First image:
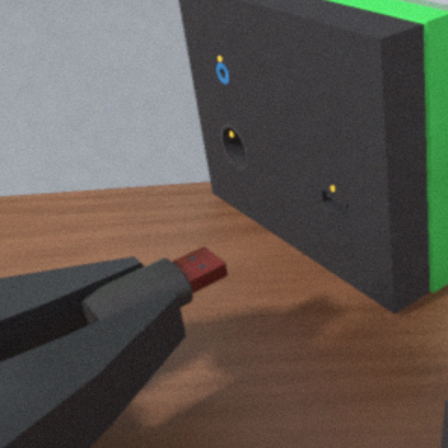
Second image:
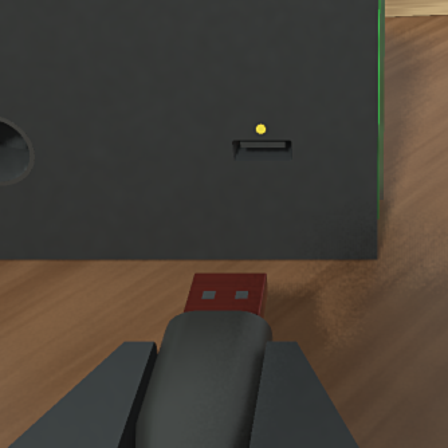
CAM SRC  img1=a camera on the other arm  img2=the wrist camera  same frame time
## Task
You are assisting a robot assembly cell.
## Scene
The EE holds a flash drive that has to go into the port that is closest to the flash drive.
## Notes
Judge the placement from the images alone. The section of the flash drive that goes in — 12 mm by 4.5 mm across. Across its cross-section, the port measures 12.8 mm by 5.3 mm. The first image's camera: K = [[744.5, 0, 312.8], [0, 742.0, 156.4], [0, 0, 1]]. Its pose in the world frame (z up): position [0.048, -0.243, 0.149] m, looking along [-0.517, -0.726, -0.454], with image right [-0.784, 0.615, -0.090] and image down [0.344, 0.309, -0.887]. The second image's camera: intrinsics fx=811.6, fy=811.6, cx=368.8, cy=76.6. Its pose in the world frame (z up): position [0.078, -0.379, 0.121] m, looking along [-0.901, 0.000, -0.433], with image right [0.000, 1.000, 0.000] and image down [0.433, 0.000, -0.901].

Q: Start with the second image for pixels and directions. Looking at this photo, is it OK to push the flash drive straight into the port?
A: Yes. It's lined up and straight, so slide it straight in.
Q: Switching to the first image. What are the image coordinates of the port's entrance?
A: [335, 203]
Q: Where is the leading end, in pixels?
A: [216, 260]
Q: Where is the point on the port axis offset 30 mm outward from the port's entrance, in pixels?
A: [255, 242]
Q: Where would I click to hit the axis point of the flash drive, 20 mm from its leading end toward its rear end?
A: [152, 291]
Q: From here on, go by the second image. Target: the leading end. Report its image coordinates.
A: [231, 282]
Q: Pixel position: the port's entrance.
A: [262, 150]
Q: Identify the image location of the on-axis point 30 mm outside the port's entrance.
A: [242, 235]
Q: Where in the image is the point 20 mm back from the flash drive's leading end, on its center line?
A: [211, 373]
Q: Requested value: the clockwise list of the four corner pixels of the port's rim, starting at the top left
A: [231, 139], [291, 139], [292, 161], [233, 161]
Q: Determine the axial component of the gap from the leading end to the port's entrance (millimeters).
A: 43.3
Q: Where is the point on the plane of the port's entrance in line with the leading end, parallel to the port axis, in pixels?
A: [262, 149]
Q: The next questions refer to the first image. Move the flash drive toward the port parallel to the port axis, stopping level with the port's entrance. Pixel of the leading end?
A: [334, 202]
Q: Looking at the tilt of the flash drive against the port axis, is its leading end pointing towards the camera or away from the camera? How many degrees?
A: 0 degrees
